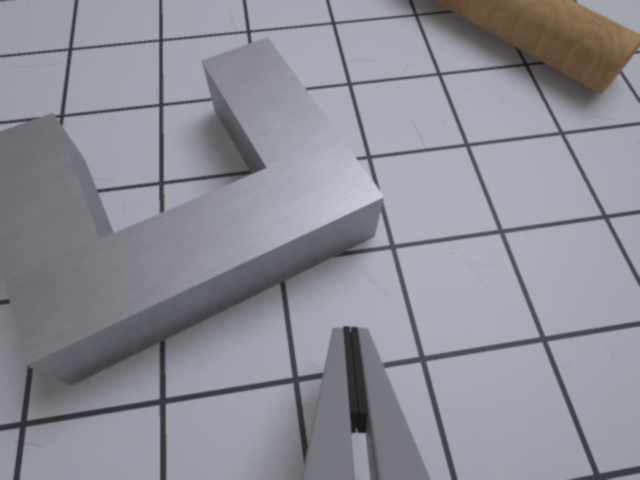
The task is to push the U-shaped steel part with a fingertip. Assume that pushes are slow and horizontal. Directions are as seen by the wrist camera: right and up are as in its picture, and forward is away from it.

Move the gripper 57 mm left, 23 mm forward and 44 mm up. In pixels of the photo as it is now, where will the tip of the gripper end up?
(184, 198)

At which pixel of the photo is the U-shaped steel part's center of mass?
(188, 206)

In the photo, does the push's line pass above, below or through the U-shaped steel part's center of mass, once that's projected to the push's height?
Through it

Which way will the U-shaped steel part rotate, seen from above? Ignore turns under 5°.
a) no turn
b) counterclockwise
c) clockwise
a
